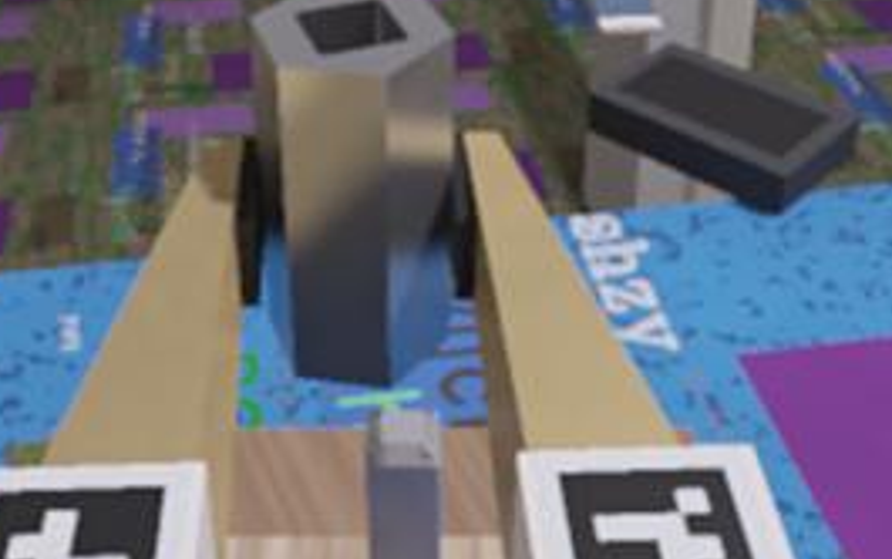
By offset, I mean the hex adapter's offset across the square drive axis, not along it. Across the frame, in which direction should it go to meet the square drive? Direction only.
right
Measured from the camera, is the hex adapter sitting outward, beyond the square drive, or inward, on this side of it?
Inward
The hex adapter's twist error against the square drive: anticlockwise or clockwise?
The twist error is anticlockwise.
